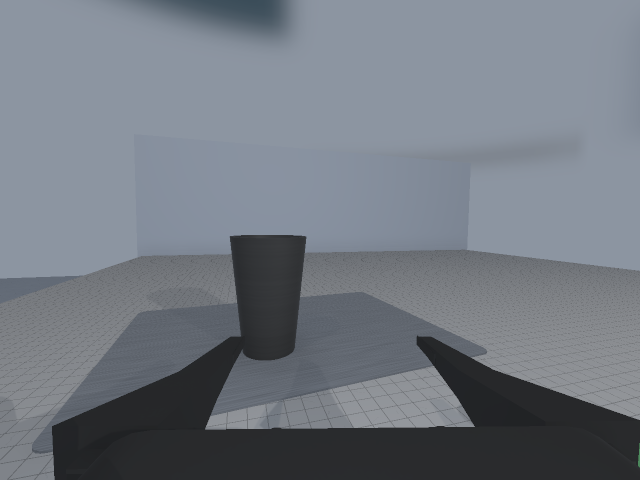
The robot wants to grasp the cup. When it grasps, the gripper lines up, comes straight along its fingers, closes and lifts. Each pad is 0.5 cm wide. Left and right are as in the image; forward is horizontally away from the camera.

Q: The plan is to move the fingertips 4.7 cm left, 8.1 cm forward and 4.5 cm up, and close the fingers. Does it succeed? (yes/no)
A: yes

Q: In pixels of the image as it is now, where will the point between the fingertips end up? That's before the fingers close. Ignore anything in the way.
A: [268, 240]

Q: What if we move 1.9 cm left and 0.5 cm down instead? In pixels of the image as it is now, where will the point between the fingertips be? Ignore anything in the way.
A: [293, 349]

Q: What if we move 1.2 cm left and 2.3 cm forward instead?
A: [309, 323]

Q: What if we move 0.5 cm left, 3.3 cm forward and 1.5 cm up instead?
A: [320, 294]

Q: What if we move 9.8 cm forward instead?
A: [326, 291]

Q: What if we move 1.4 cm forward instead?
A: [330, 329]

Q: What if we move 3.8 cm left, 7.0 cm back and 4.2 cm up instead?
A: [186, 291]

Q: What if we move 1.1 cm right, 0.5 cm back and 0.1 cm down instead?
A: [355, 347]
